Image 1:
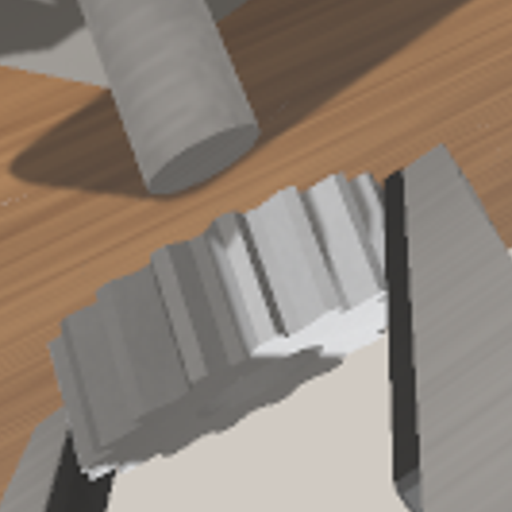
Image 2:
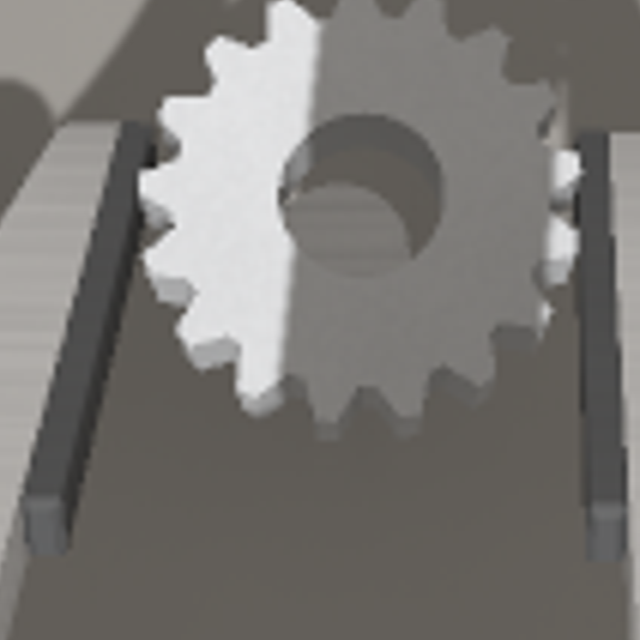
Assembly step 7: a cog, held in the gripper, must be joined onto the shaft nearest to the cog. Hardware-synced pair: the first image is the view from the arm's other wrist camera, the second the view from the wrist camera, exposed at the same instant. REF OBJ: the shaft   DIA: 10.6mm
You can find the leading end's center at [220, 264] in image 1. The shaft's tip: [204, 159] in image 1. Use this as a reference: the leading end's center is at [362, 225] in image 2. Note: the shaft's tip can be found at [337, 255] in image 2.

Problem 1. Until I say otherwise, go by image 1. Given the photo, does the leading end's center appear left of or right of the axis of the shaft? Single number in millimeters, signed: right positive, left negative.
-1.9
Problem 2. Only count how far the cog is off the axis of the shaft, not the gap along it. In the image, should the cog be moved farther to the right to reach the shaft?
Yes
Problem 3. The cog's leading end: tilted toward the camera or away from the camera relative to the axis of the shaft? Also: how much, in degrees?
1° toward
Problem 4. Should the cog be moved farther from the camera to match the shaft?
No
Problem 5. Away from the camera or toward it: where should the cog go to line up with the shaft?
Toward it
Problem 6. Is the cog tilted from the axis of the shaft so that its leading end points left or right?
Right
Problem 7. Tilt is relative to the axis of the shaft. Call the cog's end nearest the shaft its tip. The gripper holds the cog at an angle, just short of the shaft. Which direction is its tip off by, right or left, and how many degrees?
Right, 2 degrees
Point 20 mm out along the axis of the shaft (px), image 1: [303, 409]
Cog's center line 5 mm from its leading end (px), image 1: [242, 328]
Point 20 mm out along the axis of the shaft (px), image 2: [319, 187]
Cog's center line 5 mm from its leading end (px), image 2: [362, 208]
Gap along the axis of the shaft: 7.7 mm
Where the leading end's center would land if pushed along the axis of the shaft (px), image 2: [367, 249]
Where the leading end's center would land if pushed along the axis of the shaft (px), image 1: [186, 174]
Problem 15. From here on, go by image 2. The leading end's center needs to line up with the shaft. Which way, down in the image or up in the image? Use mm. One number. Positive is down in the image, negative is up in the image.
0.4
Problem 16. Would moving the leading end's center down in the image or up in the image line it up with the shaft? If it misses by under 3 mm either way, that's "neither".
neither
